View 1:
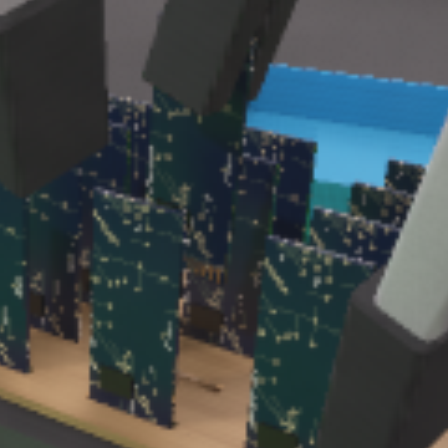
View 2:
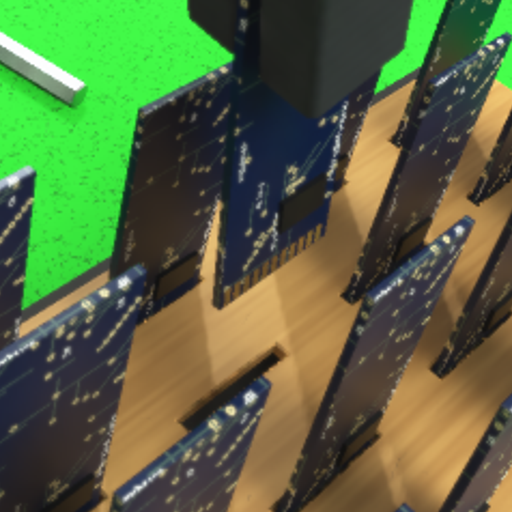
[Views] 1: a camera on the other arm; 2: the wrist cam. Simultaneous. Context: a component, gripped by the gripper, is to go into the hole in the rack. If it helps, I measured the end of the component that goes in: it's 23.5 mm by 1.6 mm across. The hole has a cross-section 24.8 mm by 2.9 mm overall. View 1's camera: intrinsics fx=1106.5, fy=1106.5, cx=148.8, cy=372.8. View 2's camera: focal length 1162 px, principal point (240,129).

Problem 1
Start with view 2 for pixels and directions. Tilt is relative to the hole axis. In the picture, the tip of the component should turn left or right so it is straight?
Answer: left

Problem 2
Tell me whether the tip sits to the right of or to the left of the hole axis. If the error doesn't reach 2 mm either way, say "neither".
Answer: neither

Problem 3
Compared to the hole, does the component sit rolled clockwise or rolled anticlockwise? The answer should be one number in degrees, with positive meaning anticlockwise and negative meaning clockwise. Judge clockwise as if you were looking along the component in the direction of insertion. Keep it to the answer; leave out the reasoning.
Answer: -2

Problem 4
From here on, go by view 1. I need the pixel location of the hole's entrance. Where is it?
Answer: (177,375)

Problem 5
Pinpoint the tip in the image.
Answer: (183,267)

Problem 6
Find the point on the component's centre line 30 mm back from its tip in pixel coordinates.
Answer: (194,153)

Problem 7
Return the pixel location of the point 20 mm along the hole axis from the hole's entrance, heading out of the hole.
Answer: (182,304)

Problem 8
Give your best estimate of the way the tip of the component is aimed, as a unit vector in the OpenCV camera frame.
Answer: [-0.06, 0.81, 0.59]

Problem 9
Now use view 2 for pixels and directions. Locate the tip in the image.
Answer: (270,269)

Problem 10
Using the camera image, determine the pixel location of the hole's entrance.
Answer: (234,385)

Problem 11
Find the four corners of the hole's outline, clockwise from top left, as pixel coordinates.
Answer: (177,418), (275,343), (287,353), (189,430)

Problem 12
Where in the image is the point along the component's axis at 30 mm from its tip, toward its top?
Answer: (289,124)

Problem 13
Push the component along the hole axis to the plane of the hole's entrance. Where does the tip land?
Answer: (233,383)

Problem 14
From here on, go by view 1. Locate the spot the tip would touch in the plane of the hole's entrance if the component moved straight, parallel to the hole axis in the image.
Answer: (176,375)
